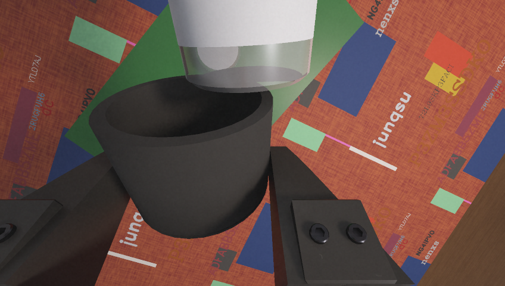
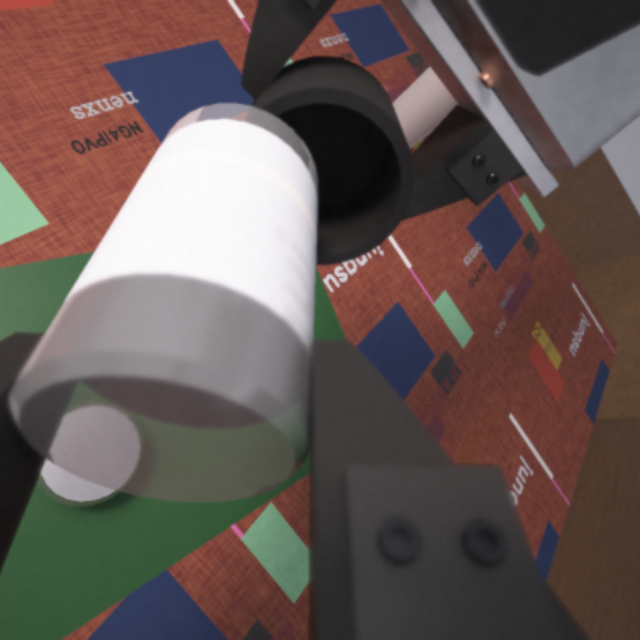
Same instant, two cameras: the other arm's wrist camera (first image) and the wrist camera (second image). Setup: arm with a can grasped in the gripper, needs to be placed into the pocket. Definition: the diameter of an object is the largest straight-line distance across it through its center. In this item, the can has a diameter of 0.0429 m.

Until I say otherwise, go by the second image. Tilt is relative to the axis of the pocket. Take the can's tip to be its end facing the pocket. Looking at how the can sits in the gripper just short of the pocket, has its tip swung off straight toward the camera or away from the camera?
Its tip has swung 4° toward the camera.
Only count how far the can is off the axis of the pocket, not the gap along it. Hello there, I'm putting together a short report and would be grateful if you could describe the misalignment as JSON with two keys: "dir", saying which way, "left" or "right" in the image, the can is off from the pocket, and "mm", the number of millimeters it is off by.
{"dir": "left", "mm": 22}
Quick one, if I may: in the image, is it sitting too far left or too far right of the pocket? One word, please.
left
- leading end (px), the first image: [248, 76]
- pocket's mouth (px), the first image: [190, 97]
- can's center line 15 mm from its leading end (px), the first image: [245, 28]
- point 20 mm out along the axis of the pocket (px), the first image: [175, 23]
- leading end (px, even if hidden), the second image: [240, 182]
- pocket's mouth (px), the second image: [319, 189]
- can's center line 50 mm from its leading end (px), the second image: [202, 313]
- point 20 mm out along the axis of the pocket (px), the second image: [318, 225]
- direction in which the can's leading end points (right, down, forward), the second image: [0.04, -0.72, 0.69]
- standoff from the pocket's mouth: 3 mm
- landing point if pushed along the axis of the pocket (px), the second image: [241, 177]
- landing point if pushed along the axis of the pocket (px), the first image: [248, 84]
